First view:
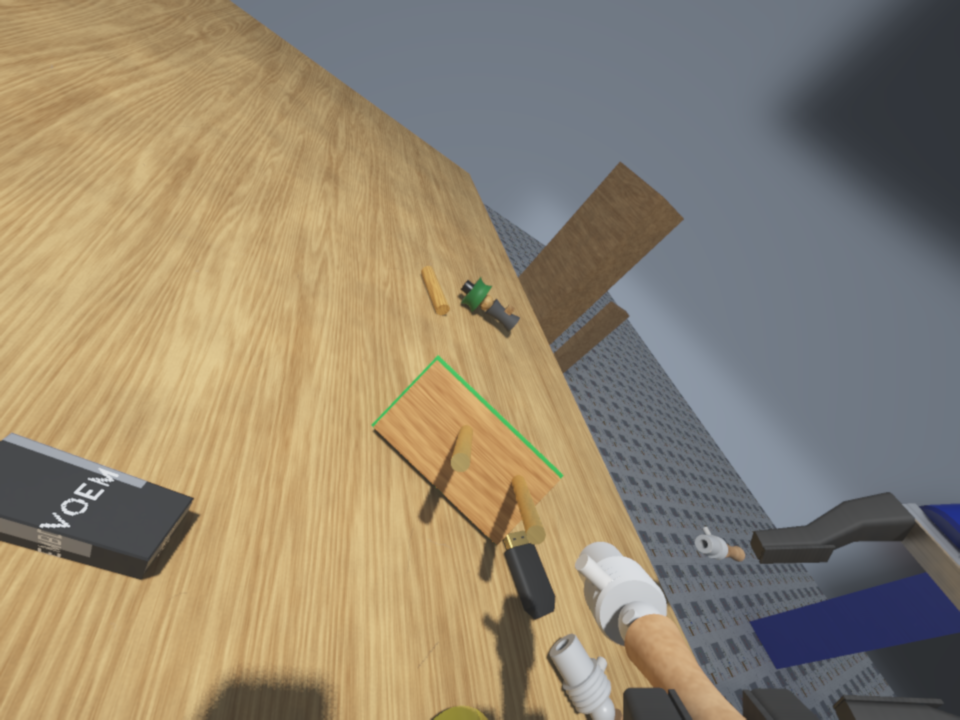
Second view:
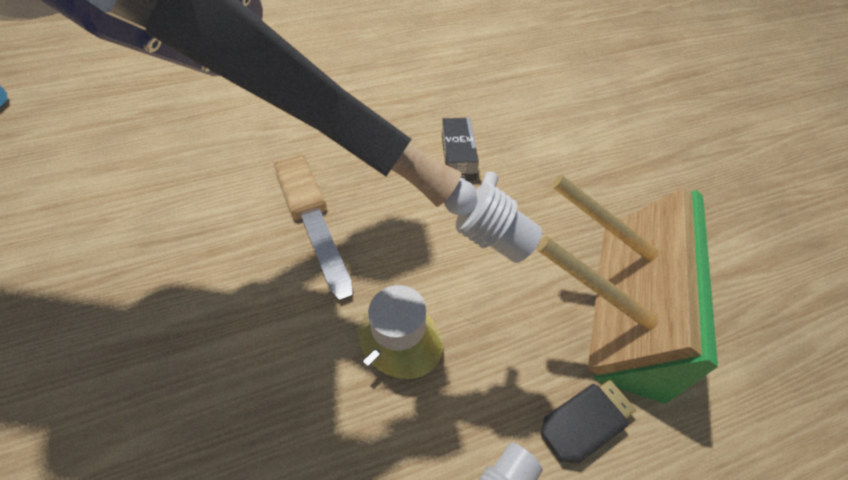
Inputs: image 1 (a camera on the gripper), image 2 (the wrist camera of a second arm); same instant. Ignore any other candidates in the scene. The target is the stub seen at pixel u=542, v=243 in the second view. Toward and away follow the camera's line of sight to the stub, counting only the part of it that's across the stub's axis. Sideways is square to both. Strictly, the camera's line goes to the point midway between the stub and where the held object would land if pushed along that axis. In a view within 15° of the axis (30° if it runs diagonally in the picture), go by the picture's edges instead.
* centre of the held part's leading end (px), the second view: [526, 244]
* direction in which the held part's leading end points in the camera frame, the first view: [-0.04, -0.01, 1.00]
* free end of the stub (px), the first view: [536, 534]
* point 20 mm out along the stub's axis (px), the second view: [505, 216]
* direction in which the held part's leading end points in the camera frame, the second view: [0.81, 0.53, 0.25]
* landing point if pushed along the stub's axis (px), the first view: [587, 545]
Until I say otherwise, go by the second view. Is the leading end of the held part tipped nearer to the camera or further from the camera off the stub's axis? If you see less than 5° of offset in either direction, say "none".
none
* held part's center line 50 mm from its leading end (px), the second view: [415, 166]
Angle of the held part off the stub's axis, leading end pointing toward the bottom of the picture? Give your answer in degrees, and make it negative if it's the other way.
-0.5
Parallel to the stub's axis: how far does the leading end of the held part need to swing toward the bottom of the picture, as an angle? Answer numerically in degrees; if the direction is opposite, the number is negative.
0.5
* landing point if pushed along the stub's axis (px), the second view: [554, 265]
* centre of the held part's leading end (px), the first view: [599, 564]
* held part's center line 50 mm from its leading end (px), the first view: [685, 690]
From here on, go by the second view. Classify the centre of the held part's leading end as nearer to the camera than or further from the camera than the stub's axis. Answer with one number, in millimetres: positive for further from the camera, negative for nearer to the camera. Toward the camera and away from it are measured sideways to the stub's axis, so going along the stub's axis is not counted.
-20.0
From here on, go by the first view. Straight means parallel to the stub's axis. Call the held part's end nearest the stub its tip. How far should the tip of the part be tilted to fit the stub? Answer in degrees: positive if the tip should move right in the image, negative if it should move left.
+2.5°
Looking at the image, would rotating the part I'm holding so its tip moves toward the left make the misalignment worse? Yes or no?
Yes
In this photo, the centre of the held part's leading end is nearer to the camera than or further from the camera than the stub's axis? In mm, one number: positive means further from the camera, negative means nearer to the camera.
12.0
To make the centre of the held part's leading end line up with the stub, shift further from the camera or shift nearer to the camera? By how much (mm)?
nearer, 12.0 mm
